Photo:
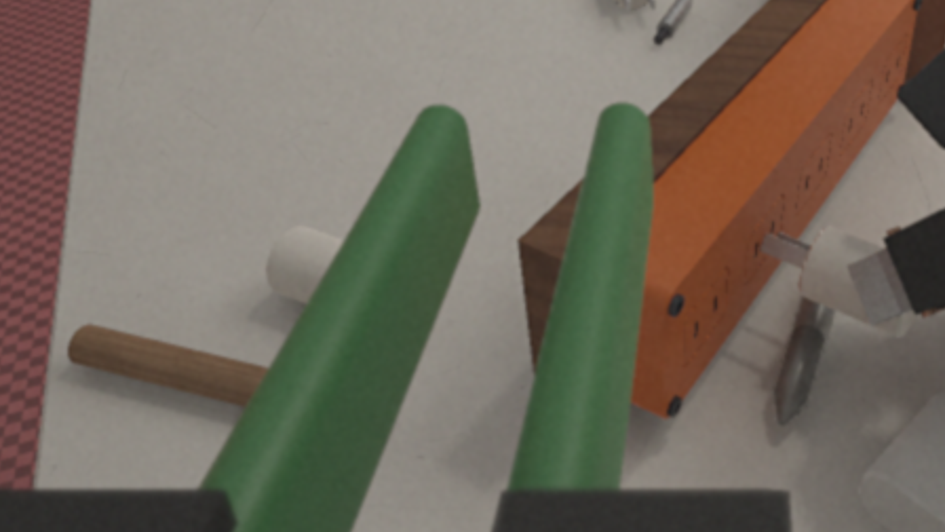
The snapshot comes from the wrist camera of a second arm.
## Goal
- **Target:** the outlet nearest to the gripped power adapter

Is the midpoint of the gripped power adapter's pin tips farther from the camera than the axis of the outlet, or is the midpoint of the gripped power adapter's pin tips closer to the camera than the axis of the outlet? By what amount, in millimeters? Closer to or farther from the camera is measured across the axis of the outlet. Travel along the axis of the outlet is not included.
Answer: Can't tell exactly from this view: somewhere between 6 mm closer and 5 mm farther. I'd look again from closer, or from another side.
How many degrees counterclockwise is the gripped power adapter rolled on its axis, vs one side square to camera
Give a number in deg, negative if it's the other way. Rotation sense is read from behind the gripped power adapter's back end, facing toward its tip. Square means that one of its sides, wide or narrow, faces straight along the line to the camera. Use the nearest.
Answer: 9.9
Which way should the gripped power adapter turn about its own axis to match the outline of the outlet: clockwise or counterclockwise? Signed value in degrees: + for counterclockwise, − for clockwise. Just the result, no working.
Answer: 35.8
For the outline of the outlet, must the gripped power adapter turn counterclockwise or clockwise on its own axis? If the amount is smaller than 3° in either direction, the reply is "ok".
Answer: Counterclockwise
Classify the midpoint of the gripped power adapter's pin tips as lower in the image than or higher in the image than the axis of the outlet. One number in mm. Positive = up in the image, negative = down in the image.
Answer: 0
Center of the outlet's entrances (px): (764, 238)
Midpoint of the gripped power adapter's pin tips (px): (769, 241)
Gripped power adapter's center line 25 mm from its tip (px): (834, 268)
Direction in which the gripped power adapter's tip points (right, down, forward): [-0.85, -0.34, 0.40]
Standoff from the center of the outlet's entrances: 2 mm
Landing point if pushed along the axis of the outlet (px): (764, 239)
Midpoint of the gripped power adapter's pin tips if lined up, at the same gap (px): (769, 240)
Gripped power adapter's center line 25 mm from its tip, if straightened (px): (835, 267)
